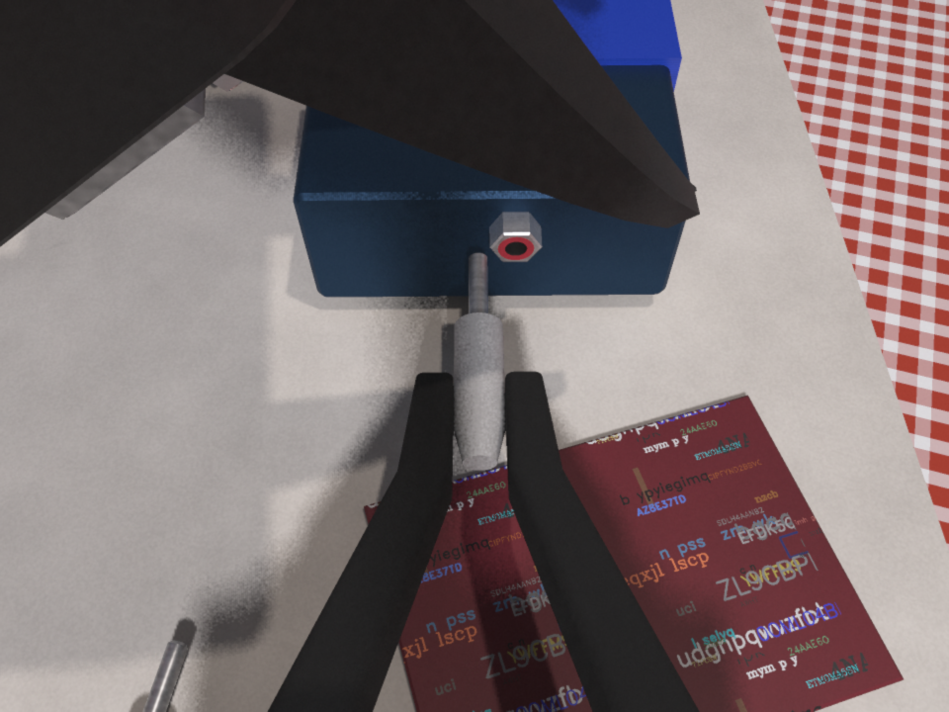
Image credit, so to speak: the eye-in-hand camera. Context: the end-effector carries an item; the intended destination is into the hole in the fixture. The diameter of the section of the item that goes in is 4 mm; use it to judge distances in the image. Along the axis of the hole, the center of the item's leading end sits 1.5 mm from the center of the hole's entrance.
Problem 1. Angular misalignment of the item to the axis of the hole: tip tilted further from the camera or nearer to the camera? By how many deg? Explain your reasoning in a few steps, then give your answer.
If it were straight, the item would be seen about 52° from end-on
It's seen about 52° from end-on
Its tail end leans 52 - 52 = 0°
Answer: 0°
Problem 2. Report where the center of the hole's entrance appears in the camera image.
(516,248)
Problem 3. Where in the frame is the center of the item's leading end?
(478,256)
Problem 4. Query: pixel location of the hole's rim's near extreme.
(516,241)
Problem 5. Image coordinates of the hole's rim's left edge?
(504,249)
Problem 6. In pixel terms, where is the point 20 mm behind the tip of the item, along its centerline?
(478,334)
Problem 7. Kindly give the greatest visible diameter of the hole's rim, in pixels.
22 px
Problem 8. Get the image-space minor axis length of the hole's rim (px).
14 px
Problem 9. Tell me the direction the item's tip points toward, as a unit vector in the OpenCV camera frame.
[0.00, -0.85, 0.53]
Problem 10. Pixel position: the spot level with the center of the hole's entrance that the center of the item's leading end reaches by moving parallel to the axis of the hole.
(478,251)
